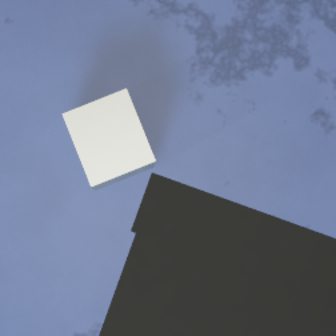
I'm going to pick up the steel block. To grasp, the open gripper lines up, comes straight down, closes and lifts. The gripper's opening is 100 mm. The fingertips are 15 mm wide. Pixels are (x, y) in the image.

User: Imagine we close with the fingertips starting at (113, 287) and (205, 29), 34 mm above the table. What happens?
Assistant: The fingers miss it, and close on air.
